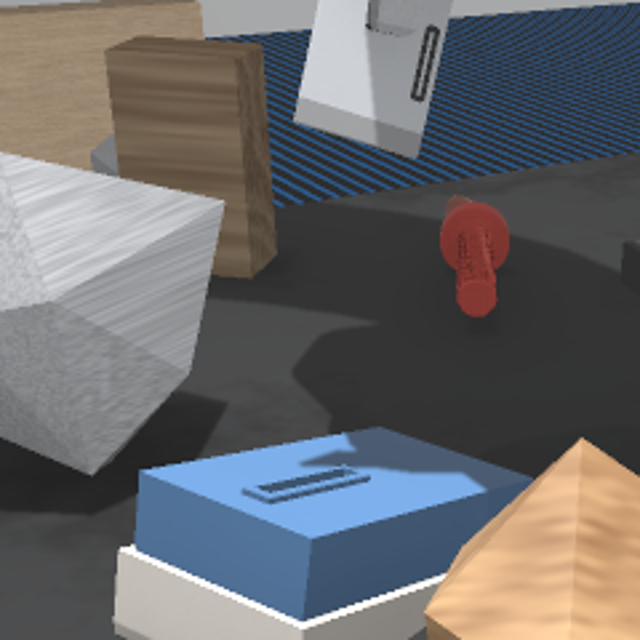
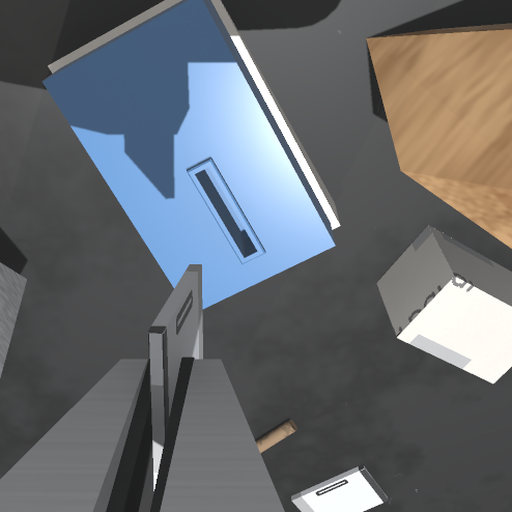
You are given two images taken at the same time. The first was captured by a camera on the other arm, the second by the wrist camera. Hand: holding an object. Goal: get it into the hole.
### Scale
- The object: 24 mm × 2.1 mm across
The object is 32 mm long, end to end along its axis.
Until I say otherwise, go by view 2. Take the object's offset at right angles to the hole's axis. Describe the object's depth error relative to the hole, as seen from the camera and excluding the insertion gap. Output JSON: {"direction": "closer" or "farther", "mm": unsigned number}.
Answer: {"direction": "closer", "mm": 2.6}

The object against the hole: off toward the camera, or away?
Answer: toward the camera

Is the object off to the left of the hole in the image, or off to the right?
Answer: It's off to the left.

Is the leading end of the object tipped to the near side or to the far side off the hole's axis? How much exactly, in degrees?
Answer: far side, 8°

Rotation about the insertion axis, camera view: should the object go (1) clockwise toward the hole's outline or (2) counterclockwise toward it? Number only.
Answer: 2

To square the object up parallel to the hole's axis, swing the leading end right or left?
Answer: left

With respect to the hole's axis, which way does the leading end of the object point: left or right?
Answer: right

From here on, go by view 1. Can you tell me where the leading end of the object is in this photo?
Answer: (356, 140)

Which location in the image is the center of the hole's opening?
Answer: (308, 479)

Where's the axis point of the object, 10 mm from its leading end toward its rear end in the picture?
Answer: (368, 85)

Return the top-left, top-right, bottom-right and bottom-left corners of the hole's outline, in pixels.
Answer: (254, 487), (344, 467), (359, 472), (269, 493)

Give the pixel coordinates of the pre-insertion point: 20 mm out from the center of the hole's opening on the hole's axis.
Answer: (319, 379)

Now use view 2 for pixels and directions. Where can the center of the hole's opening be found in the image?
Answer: (226, 213)

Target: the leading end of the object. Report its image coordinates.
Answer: (197, 329)

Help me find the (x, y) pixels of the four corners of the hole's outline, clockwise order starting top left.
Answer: (194, 174), (208, 167), (257, 251), (244, 258)

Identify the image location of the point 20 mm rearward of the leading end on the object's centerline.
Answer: (175, 378)

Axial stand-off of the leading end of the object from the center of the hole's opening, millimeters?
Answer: 64.1 mm

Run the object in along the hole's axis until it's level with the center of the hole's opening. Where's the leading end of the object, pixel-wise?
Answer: (217, 202)

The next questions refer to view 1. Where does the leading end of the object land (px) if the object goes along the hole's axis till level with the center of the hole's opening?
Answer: (319, 476)

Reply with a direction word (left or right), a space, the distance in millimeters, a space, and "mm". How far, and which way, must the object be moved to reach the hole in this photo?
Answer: left 1.9 mm
